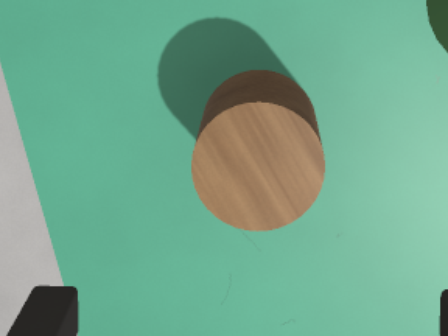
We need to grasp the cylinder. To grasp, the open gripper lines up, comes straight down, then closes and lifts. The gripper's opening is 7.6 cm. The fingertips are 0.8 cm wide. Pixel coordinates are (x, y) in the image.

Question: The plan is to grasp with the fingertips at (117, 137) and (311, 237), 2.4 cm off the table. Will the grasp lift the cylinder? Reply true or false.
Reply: false
